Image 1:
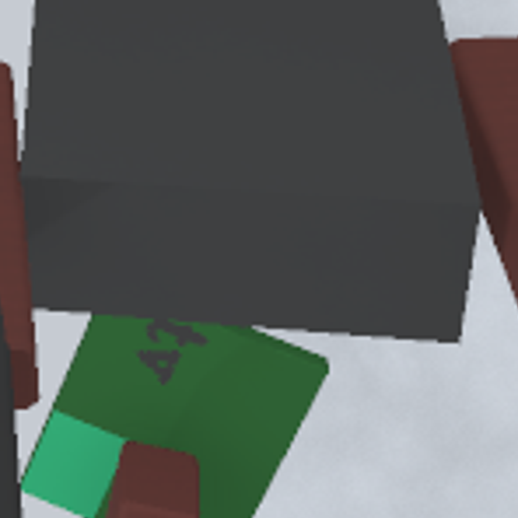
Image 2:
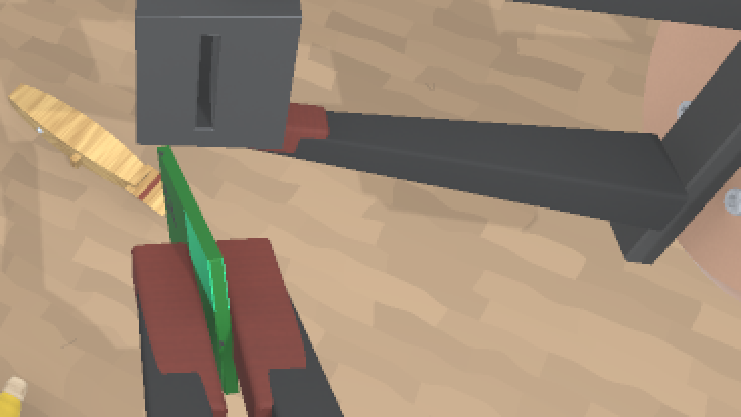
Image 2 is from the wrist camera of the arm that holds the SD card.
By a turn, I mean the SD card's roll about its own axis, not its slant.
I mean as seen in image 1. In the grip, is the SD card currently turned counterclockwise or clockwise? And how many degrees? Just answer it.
clockwise, 4.9 deg
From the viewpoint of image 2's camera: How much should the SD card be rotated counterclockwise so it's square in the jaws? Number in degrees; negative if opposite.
-4.9
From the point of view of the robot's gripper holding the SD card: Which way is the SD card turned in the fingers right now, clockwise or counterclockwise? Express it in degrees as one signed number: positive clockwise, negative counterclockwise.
-4.9
